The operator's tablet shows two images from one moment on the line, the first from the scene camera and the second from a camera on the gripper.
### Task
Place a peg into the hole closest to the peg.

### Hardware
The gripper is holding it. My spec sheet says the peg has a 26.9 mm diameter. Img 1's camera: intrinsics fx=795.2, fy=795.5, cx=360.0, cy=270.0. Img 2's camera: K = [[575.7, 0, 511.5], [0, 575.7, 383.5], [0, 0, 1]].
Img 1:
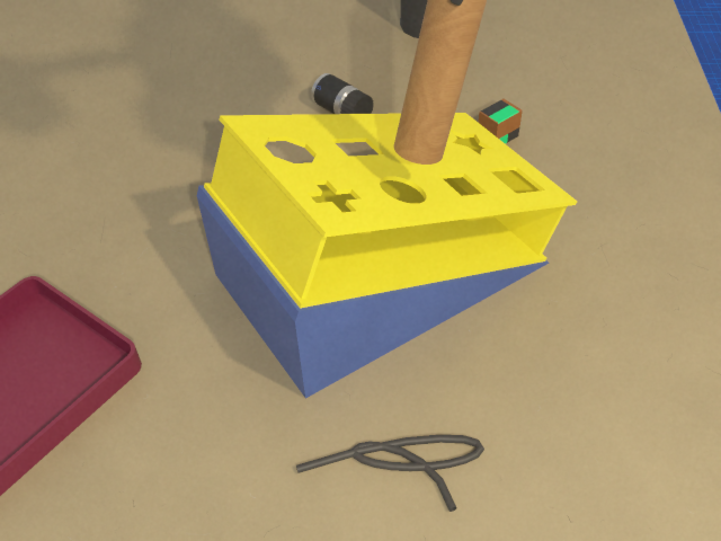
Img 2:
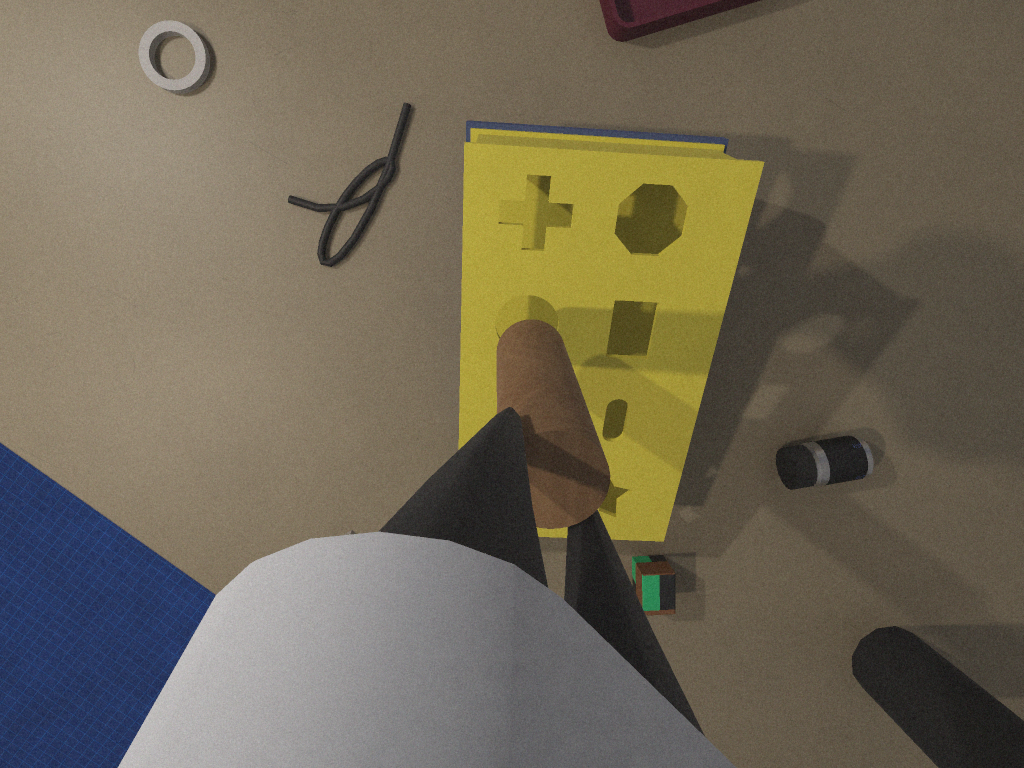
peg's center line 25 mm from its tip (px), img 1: (429, 109)
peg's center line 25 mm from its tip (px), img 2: (534, 374)
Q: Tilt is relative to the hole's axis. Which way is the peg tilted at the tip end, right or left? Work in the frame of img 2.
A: Left
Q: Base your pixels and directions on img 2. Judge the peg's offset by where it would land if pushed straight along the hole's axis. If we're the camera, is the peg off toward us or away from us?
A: away from us
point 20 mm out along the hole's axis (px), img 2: (528, 345)
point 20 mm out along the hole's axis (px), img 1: (415, 158)
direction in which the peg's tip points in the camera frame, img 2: [-0.03, -0.37, 0.93]
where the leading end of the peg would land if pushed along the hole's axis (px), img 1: (403, 188)
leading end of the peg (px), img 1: (418, 150)
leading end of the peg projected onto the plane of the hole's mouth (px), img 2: (528, 326)
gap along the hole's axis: 0.0242 m
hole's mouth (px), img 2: (527, 324)
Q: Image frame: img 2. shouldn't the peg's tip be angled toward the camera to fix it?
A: yes
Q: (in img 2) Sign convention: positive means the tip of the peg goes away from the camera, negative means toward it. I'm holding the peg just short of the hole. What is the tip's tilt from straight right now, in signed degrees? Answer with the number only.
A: 8.4
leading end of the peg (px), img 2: (530, 352)
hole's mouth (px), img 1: (403, 189)
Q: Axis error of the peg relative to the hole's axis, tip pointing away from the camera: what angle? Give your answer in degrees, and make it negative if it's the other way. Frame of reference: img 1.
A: 6.0
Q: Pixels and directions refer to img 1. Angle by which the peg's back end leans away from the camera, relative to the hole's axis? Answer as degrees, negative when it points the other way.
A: -6.0
